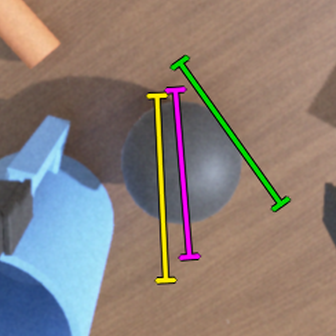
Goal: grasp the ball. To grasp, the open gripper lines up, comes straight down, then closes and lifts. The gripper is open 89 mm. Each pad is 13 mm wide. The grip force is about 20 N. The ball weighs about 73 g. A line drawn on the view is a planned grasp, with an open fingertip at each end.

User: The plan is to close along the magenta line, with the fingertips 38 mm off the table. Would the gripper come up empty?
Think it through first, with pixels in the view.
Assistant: Open fingertips: (175, 90) and (189, 256)
Way in: clear.
The fingers overlap it by 24 mm from their tips.
Width at the pads: 59 mm
Once gripped, the pads press on it about 10° from head-on.
Weight: about 73 g
Center of mass: (181, 161), 1 mm horizontally from the middle of where it's gripped
The pads can hold that.
Answer: No
